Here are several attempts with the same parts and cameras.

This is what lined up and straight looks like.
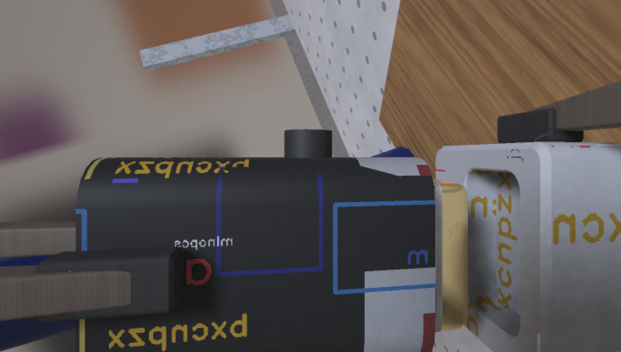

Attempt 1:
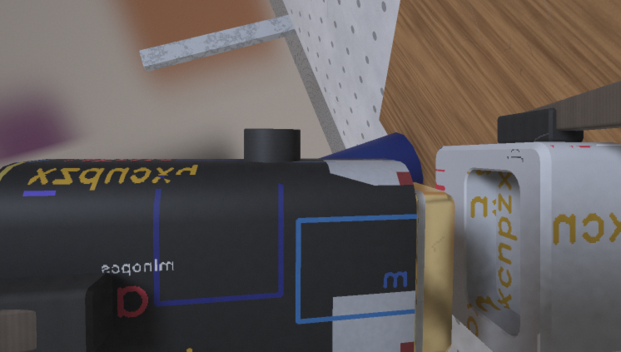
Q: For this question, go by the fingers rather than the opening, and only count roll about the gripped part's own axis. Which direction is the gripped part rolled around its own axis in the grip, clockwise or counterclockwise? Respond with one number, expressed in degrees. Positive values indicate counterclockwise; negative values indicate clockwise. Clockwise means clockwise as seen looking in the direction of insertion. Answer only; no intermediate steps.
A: -0.3
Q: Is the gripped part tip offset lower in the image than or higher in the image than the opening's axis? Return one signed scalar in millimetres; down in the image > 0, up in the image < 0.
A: 2.2
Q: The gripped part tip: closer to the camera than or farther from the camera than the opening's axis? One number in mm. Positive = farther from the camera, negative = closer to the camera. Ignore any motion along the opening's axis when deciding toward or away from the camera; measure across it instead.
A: -6.7

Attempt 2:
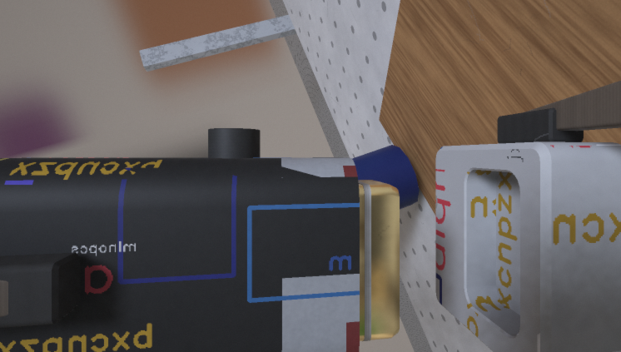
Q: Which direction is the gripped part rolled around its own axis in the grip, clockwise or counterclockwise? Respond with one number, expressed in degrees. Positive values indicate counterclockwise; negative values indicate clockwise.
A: 0.0
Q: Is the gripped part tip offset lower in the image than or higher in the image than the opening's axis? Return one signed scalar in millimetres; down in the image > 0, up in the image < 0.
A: 0.2
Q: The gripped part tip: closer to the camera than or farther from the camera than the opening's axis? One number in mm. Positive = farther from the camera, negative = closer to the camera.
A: -0.8

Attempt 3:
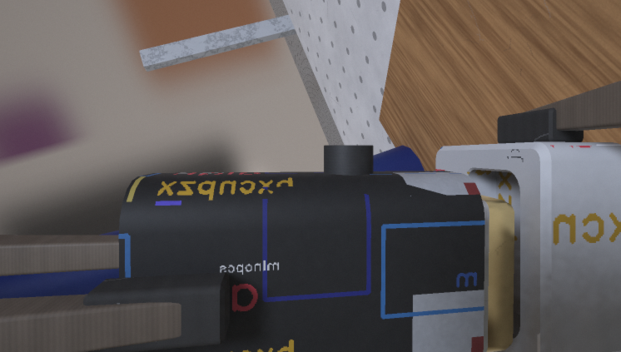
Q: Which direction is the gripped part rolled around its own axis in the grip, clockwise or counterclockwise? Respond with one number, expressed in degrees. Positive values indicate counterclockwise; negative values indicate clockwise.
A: 0.0
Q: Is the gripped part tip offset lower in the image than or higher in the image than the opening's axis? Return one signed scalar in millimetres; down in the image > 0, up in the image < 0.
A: 3.5
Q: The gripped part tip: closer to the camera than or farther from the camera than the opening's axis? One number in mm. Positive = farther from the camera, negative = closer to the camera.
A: -2.5

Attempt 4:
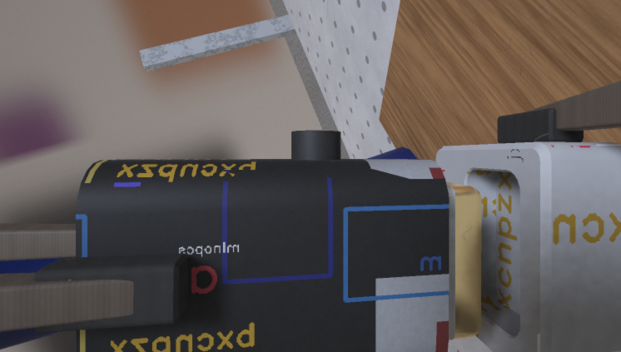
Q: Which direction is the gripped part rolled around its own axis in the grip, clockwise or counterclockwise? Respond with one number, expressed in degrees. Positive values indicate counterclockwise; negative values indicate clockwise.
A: 0.0
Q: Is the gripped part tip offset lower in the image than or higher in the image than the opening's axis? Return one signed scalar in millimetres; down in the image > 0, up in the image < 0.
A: 1.0
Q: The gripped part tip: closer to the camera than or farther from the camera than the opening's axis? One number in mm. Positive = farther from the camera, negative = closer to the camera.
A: -2.3

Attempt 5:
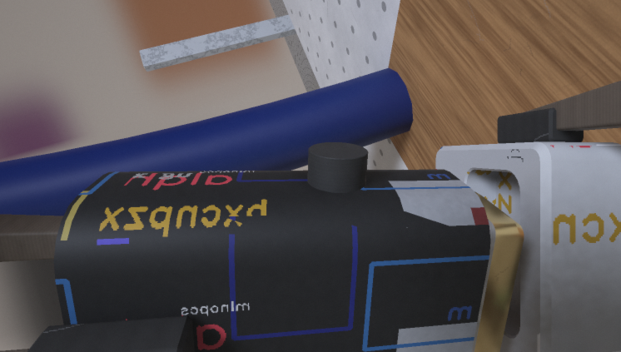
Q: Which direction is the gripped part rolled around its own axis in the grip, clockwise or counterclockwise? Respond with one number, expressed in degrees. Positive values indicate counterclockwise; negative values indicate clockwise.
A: 0.0
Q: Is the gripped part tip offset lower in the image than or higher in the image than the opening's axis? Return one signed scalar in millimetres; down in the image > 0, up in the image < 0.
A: 5.0
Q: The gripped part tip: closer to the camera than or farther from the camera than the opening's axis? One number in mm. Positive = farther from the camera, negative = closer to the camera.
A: -7.2

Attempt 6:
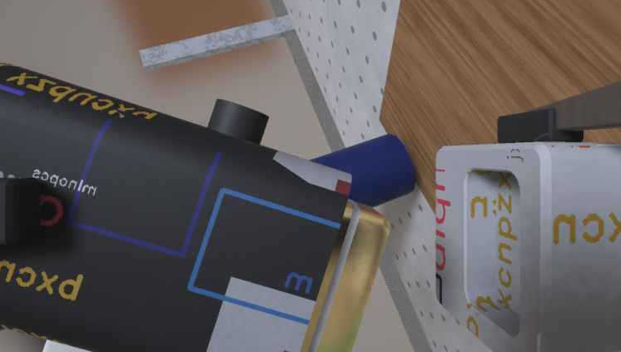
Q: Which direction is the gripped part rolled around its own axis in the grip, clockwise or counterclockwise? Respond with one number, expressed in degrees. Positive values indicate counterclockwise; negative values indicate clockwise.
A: -0.9
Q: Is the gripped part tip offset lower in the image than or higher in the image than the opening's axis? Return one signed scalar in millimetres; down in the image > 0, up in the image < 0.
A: 6.2
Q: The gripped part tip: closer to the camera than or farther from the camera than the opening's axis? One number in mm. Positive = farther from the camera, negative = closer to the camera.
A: -6.0

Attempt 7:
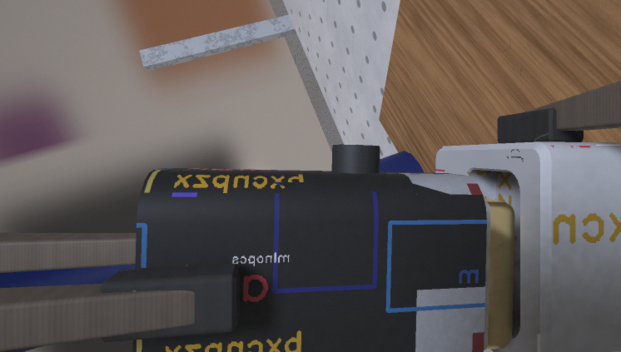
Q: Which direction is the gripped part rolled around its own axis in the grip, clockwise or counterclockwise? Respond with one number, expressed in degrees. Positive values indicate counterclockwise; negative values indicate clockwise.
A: 0.0
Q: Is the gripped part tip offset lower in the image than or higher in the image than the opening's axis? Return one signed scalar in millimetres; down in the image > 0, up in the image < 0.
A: 3.7
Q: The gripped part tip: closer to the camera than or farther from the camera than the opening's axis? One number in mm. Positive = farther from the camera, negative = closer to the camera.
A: -0.3
